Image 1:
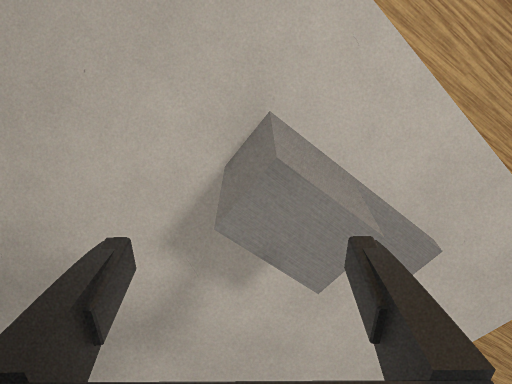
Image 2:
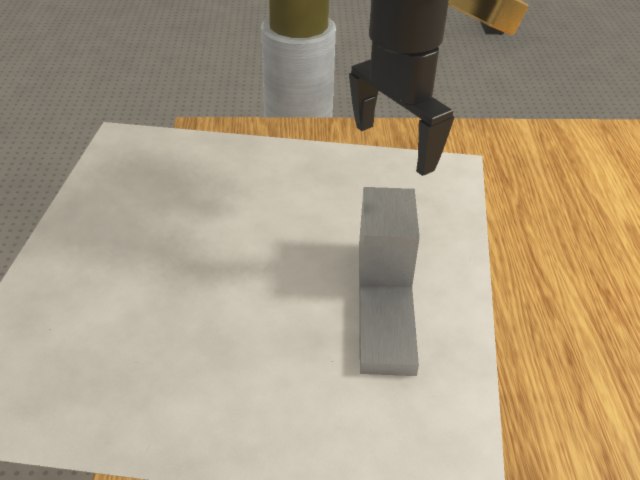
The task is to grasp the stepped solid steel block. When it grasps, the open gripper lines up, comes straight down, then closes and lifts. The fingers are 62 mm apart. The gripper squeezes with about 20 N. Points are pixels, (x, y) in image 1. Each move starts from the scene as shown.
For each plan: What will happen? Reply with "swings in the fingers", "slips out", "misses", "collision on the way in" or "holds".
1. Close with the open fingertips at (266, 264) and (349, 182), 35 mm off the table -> holds
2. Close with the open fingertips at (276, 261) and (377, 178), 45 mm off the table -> holds
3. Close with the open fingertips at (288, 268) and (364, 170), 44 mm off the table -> holds
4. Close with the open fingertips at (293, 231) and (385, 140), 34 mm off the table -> collision on the way in
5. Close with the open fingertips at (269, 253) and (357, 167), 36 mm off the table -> holds
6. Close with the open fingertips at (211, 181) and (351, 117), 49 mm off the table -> slips out
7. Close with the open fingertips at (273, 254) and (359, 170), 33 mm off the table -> holds
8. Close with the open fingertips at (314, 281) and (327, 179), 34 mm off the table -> collision on the way in
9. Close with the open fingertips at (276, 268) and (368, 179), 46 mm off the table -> holds
